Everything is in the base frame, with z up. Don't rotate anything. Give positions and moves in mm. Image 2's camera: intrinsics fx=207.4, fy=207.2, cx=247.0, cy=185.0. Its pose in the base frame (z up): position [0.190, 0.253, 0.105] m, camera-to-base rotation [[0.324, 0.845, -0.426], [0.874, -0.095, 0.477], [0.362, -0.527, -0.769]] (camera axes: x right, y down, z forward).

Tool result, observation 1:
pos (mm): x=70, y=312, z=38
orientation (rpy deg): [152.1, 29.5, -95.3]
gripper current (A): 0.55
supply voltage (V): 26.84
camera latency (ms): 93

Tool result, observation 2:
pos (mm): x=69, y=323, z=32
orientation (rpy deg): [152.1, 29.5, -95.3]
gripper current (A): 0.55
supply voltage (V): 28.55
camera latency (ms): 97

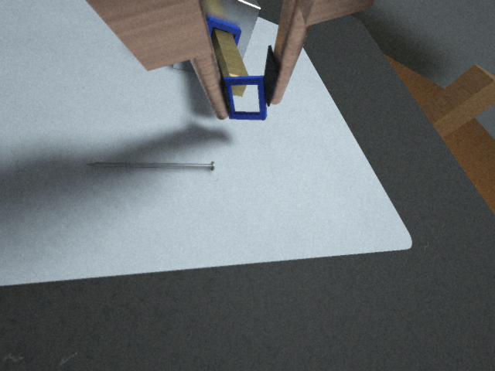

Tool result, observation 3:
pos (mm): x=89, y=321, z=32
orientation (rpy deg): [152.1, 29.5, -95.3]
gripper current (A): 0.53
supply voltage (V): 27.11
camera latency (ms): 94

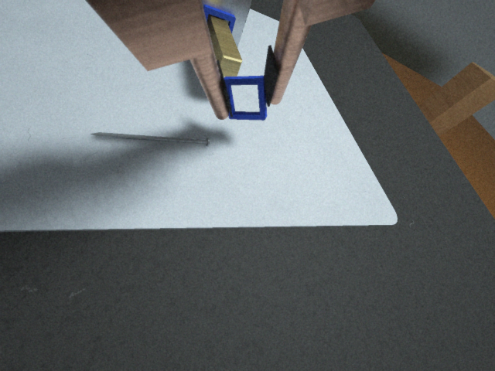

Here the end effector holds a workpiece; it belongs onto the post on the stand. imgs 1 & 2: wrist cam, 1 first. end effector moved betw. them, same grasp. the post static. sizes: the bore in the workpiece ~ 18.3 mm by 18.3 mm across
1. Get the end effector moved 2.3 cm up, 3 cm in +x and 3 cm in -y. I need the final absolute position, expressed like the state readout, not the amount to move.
x=119, y=291, z=55
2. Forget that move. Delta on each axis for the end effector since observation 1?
x=19, y=9, z=-6
